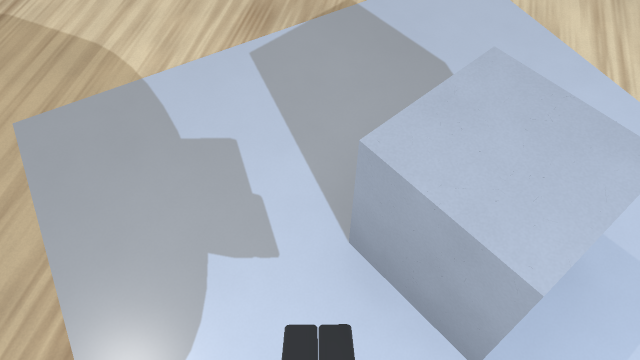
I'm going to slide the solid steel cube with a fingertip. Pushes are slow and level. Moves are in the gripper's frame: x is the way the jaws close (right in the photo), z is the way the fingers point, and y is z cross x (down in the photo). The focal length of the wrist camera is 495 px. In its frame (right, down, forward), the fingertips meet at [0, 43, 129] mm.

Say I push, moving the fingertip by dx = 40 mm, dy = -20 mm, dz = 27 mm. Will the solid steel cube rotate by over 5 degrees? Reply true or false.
false

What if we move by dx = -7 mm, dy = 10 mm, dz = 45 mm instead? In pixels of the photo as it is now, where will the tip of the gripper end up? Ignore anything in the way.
[299, 286]

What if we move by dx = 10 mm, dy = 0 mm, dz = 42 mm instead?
[347, 266]

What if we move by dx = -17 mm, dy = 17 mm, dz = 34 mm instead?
[268, 324]

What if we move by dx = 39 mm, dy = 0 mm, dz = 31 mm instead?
[438, 283]
